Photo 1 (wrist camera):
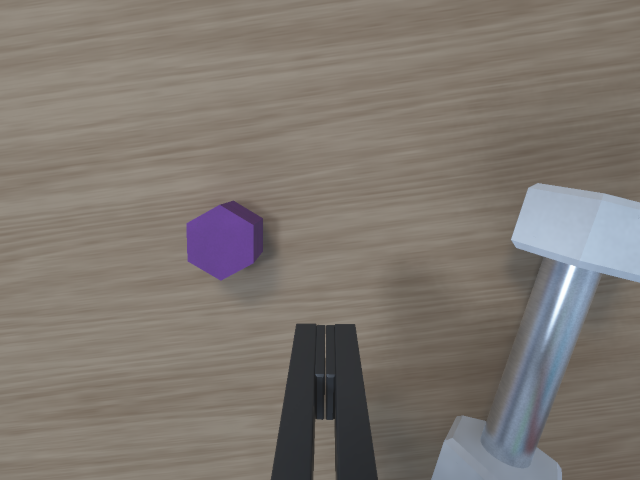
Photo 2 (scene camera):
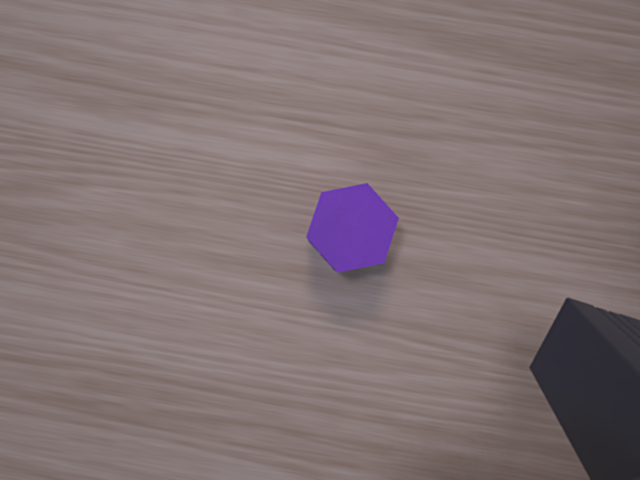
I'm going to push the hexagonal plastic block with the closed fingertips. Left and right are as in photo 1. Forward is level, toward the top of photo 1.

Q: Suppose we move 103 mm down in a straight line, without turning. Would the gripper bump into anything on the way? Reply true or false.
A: true
